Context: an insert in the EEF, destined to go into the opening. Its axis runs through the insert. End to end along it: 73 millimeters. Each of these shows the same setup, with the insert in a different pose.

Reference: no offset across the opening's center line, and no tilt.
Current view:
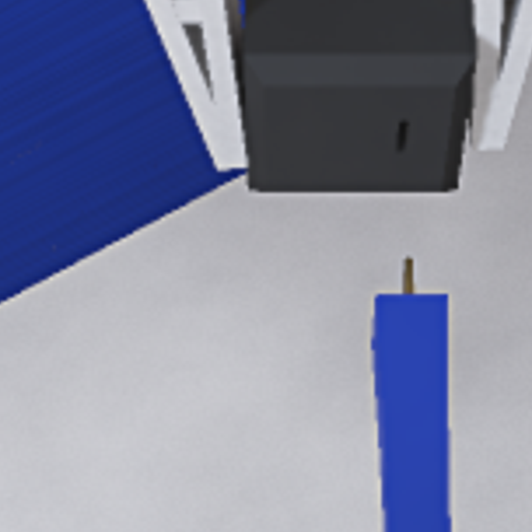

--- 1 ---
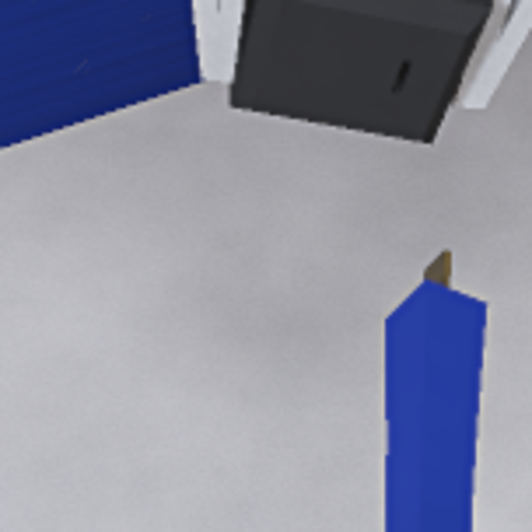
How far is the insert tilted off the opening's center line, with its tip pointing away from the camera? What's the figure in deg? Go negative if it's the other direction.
-1.7

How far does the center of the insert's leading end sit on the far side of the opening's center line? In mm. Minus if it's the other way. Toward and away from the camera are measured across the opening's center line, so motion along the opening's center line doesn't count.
1.0

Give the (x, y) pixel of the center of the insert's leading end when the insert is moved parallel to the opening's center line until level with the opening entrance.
(428, 82)

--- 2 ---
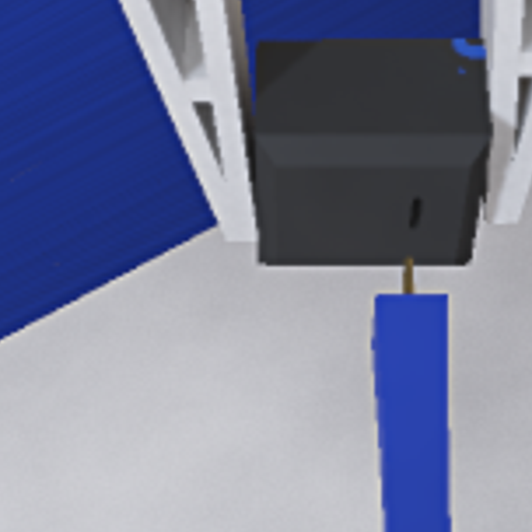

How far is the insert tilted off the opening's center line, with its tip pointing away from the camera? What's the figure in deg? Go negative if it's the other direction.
0.0

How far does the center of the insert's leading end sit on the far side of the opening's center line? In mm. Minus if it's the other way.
-1.8

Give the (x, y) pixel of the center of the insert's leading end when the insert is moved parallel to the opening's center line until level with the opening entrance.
(404, 203)
